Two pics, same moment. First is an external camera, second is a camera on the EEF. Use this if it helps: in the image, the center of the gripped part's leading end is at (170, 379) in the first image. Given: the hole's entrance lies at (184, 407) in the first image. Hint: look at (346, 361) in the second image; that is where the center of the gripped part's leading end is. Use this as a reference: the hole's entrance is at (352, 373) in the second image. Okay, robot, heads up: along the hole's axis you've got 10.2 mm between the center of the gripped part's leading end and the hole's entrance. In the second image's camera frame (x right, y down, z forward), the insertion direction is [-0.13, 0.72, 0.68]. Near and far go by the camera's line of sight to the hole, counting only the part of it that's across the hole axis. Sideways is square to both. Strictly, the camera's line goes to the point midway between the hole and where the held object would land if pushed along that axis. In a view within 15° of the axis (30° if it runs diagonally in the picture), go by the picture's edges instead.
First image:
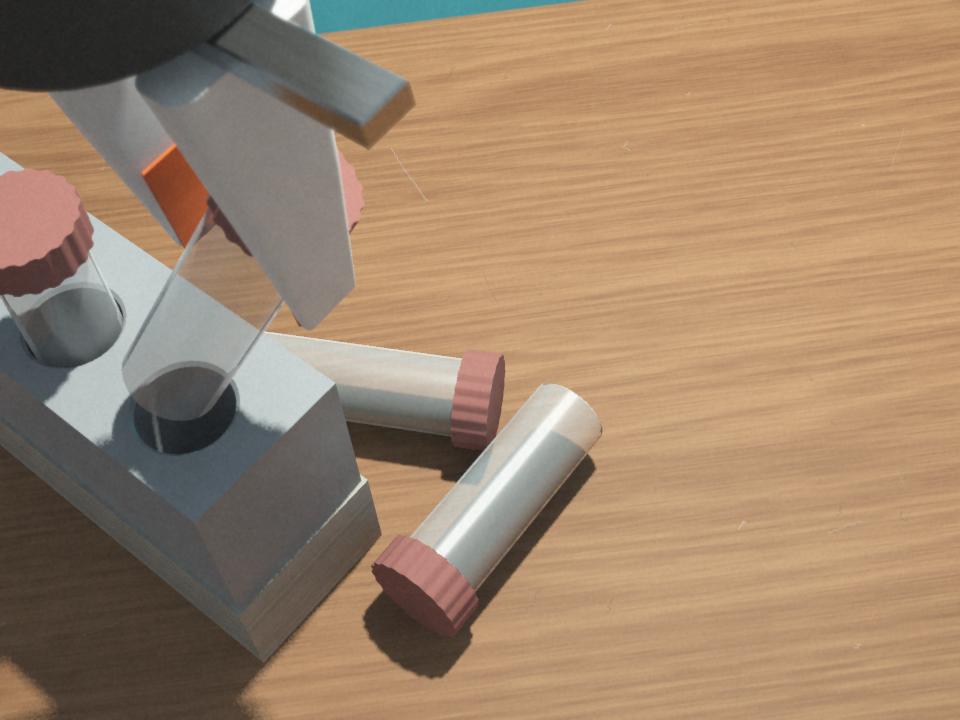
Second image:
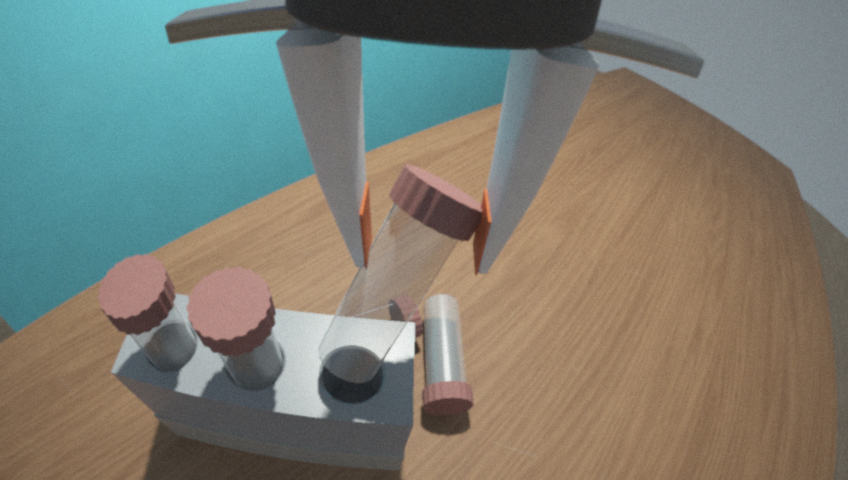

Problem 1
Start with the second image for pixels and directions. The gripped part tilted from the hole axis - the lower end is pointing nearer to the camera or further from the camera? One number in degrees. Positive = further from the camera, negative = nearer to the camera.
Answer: -21

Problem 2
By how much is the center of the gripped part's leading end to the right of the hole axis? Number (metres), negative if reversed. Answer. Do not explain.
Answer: -0.0024

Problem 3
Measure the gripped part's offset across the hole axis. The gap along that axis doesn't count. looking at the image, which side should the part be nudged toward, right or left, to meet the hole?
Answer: right

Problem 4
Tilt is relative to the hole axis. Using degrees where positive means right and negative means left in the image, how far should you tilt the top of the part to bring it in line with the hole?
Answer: -26°

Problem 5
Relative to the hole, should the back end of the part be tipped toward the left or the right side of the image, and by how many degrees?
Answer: Toward the left side, 26 degrees

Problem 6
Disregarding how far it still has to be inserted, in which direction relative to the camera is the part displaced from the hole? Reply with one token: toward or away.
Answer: away

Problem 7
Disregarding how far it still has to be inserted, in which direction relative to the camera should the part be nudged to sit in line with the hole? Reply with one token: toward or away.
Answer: toward
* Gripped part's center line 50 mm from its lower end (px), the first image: (240, 267)
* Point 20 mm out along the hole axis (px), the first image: (164, 365)
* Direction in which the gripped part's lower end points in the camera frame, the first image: [-0.49, 0.54, 0.68]
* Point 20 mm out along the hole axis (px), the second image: (351, 352)
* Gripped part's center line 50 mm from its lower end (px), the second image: (401, 265)
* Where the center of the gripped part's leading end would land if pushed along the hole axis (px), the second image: (346, 371)
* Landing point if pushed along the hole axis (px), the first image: (179, 400)
